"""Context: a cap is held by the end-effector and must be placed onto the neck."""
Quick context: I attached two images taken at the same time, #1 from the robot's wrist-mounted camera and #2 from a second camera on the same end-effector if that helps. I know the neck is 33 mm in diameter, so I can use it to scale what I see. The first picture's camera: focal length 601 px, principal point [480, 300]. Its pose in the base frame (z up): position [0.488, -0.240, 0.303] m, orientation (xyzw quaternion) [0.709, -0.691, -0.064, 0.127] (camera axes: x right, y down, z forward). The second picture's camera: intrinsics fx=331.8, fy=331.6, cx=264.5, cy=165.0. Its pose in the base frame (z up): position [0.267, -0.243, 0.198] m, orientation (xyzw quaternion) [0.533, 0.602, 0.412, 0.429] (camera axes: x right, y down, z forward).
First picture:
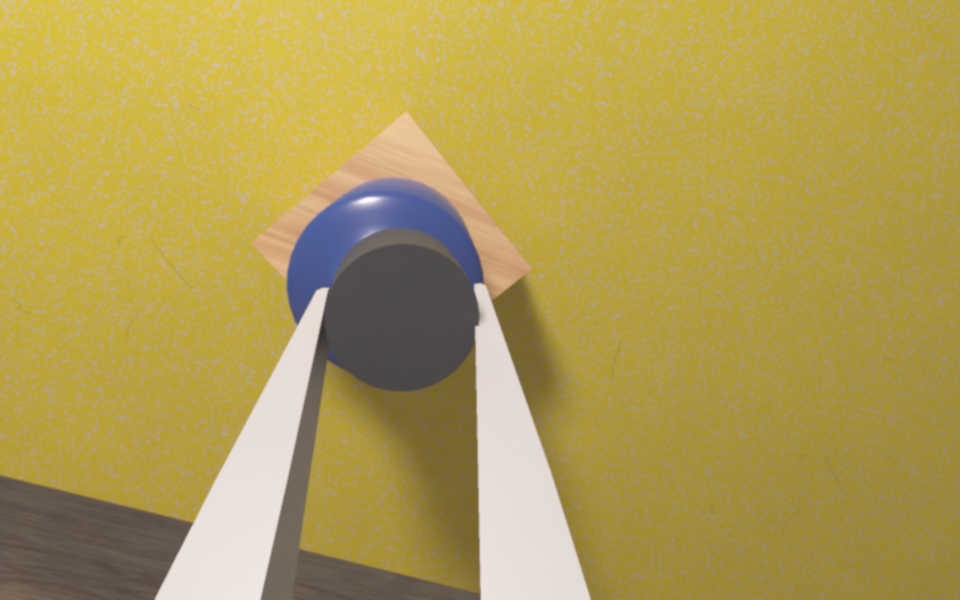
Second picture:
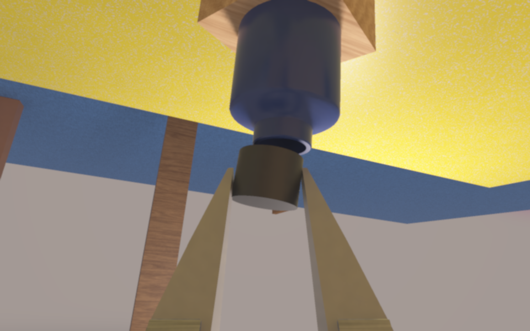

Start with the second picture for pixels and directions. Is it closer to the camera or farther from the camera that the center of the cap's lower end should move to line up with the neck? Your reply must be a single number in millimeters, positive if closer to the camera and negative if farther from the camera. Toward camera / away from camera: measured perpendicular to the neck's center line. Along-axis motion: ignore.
4.8
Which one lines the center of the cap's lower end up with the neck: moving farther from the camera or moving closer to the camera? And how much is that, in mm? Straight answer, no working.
4.8 mm closer
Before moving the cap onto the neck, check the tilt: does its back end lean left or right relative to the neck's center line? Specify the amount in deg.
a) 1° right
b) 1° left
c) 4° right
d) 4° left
d
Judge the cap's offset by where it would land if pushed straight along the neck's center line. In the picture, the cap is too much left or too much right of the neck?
Too much left
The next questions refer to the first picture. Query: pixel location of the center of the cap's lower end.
[399, 292]
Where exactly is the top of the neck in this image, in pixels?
[382, 306]
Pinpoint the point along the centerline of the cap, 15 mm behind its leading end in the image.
[401, 306]
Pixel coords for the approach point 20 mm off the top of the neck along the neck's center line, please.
[376, 328]
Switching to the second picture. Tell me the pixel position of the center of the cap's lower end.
[271, 156]
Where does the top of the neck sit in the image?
[281, 147]
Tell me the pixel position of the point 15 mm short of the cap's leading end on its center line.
[267, 181]
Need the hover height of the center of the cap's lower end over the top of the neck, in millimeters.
4.0
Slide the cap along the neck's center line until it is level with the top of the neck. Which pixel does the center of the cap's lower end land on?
[271, 149]
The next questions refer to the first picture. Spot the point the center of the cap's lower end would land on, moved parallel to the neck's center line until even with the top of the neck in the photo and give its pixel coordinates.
[400, 289]
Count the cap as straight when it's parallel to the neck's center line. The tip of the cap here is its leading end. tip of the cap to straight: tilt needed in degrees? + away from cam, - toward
-2°
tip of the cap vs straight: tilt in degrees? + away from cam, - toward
+2°
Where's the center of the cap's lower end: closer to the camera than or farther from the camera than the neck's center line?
closer
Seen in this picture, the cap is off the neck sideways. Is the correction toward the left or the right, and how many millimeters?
Toward the left, 4.1 mm
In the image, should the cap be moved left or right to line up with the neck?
Left
